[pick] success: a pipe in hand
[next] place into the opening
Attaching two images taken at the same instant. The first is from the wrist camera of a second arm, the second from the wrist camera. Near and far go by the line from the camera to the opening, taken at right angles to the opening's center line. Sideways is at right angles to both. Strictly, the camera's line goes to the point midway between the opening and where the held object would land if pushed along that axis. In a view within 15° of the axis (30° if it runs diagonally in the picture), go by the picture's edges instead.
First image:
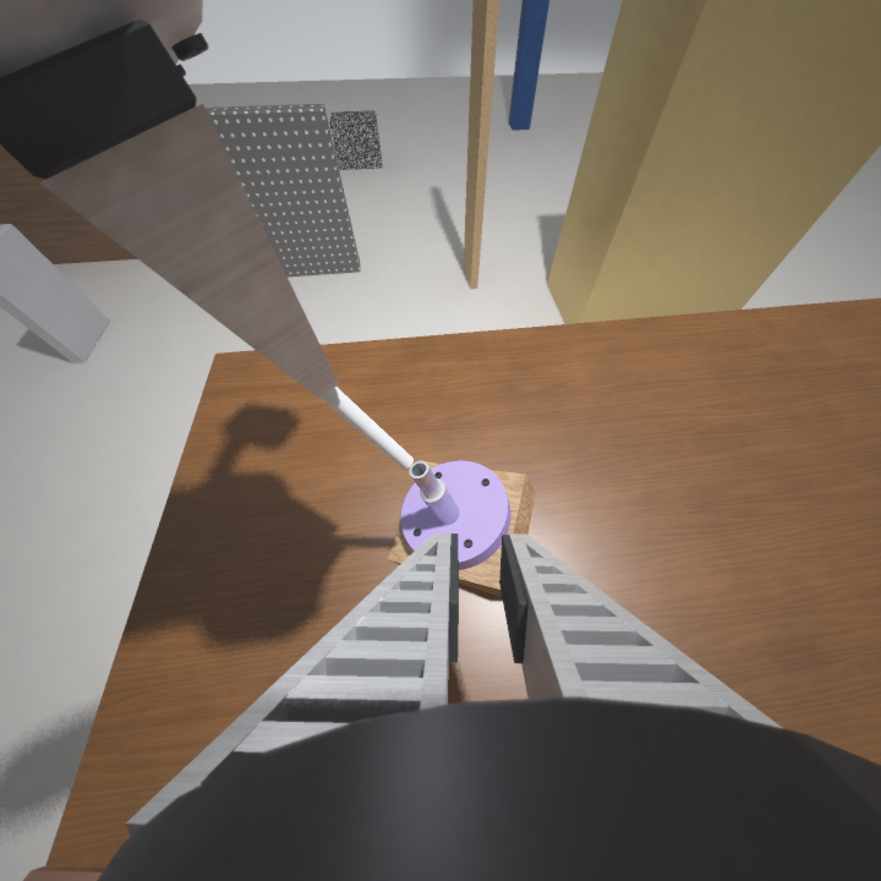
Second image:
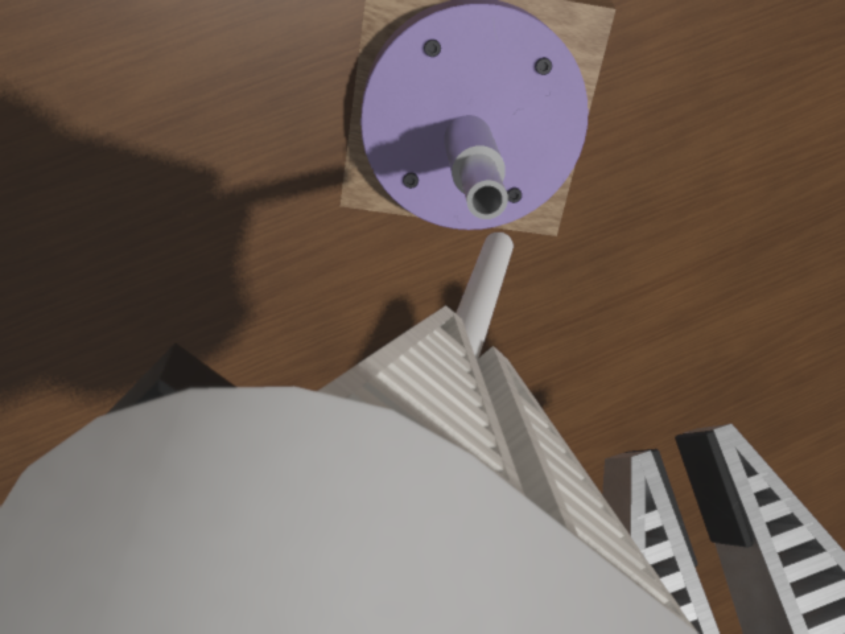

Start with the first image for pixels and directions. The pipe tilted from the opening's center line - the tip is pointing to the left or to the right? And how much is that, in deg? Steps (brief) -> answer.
Tip at [407, 462]
30 mm back along its center line: [358, 418]
If it were straight, that would be at [375, 417]
The difference has a component of 15.6 px to the left
At about 2.86 px/mm, that's 15.6 / 2.86 = 5.5 mm
Its tail end leans asin(5.5 / 30) = 11° that way, so its tip points to the right
So: 11 degrees right
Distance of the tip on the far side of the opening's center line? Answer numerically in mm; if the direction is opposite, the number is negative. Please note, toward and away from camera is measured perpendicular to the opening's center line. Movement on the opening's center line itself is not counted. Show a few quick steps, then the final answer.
The first image: tip at [407, 462], opening at [418, 469]
The second image: tip at [498, 245], opening at [487, 200]
Let g be the gap along the axis, d the offset away from the first image's camera, and s the offset to the right in the first image
s ≈ -2.6 mm
In the first image it looks 5.0 mm out along the axis: 0.62 g + 0.78 d + 0.01 s = 5.0
In the second image it looks 10.1 mm out along the axis: 0.37 g - 0.86 d - 0.34 s = 10.1
Solving: g = 14.0 mm, d = -4.7 mm
So: -4.7
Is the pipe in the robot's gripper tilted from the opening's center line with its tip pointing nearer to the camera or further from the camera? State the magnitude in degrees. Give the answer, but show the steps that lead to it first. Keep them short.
Tip at [407, 462]
30 mm back along its center line: [358, 418]
If it were straight, that would be at [375, 417]
The difference has a component of 10.0 px further from the camera
At about 1.84 px/mm, that's 10.0 / 1.84 = 5.4 mm
Its tail end leans asin(5.4 / 30) = 10° that way, so its tip points nearer to the camera
So: 10 degrees nearer
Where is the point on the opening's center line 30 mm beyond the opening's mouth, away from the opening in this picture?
[392, 429]
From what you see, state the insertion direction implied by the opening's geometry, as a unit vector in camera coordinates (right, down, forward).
[0.27, 0.58, 0.77]
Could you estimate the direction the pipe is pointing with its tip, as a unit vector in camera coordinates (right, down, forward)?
[0.50, 0.56, 0.66]
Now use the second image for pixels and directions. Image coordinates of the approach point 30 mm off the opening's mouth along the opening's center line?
[504, 253]
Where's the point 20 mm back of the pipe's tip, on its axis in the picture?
[485, 283]
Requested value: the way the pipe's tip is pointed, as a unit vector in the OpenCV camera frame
[0.21, -0.45, 0.87]
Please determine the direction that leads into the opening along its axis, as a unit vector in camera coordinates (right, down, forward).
[-0.04, -0.48, 0.88]
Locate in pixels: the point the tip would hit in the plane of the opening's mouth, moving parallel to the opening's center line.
[491, 221]
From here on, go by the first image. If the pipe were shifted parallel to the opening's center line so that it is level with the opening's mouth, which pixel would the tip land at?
[418, 479]
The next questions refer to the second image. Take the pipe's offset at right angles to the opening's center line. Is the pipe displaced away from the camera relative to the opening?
Yes
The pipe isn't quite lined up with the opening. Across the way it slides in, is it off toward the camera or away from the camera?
away
